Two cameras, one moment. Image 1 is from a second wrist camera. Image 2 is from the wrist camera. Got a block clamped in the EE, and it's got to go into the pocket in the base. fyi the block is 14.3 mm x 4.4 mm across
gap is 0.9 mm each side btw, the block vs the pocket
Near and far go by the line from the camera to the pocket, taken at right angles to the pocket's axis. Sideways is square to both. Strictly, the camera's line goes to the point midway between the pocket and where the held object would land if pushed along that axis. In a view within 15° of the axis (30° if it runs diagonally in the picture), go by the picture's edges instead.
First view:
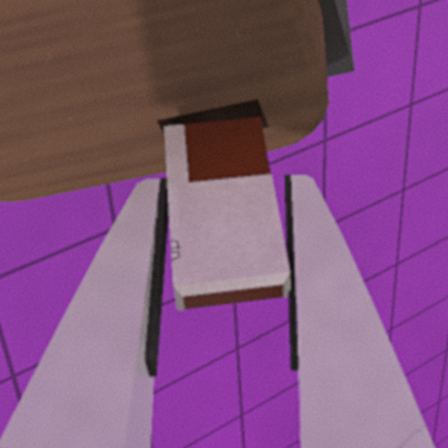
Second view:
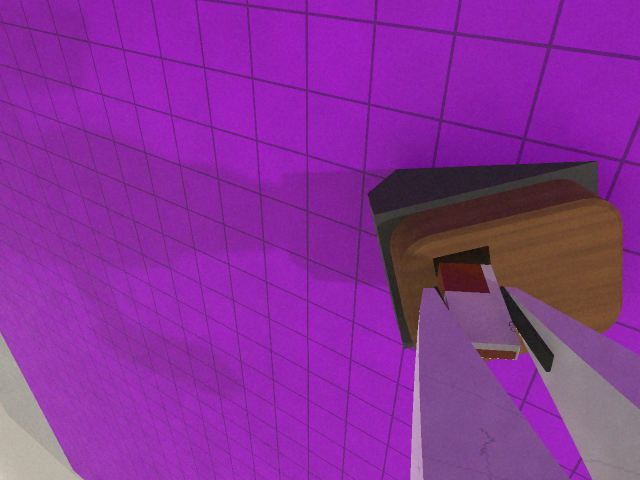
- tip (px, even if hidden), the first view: [213, 129]
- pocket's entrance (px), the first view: [213, 123]
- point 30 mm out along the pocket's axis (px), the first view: [206, 282]
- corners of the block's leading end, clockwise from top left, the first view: [171, 127], [253, 119], [254, 132], [173, 140]
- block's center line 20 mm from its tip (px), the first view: [224, 219]
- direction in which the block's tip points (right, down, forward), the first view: [-0.18, -0.66, 0.73]
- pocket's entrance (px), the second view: [461, 261]
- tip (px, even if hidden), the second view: [463, 268]
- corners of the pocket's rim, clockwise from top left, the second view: [432, 258], [488, 245], [490, 264], [436, 276]
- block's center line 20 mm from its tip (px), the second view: [476, 313]
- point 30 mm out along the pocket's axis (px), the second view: [499, 320]
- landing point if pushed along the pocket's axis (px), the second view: [460, 264]
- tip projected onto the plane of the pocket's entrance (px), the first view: [213, 118]
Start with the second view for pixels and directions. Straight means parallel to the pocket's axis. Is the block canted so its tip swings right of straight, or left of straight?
Right
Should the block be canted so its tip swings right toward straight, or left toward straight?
Left
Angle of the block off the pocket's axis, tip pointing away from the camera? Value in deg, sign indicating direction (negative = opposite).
-2
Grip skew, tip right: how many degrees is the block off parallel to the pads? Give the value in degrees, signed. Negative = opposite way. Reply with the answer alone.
6
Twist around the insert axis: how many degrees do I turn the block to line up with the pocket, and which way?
14°, counterclockwise
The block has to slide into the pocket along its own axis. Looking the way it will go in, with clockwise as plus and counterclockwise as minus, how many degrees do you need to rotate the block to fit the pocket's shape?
-14°
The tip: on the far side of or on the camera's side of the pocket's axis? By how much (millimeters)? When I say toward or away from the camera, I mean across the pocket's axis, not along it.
far side, 0.8 mm
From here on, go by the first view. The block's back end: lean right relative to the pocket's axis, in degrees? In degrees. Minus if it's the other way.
6
